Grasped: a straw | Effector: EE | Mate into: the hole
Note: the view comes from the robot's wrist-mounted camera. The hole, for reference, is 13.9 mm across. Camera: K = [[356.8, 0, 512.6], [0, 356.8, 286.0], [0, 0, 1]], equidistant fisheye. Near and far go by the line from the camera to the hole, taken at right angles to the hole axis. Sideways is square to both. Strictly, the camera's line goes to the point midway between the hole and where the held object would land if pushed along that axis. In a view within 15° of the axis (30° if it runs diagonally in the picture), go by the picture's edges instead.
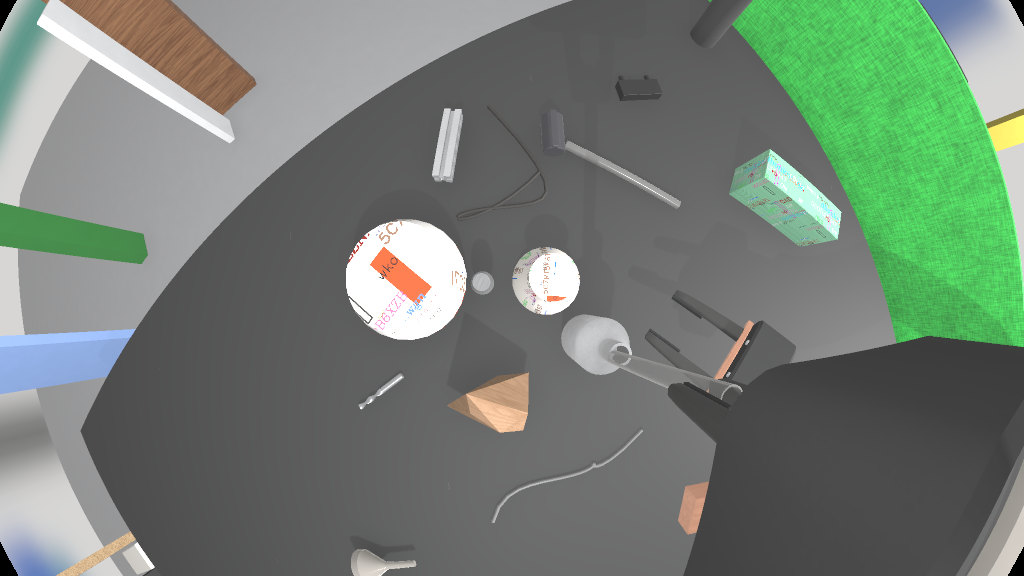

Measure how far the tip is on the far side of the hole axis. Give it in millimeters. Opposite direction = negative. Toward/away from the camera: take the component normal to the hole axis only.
-3.7
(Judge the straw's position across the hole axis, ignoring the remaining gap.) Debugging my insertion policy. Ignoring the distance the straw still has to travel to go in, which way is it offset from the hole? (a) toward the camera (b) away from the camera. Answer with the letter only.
a
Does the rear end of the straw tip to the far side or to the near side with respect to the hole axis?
Near side
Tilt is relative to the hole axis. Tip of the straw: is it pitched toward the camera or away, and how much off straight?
Away, 2°
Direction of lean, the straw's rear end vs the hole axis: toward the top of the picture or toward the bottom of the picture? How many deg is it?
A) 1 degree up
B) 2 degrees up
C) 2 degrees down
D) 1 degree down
B
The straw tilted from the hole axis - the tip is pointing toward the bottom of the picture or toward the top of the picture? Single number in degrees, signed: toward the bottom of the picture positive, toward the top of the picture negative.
+2
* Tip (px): (614, 357)
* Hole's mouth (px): (620, 354)
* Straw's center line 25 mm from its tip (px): (624, 361)
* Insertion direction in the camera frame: [-0.02, 0.04, 1.00]
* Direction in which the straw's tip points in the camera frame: [-0.01, 0.09, 1.00]
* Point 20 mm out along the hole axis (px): (629, 358)
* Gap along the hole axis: 0.4 mm
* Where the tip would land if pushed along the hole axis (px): (614, 357)
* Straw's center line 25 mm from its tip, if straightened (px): (625, 362)
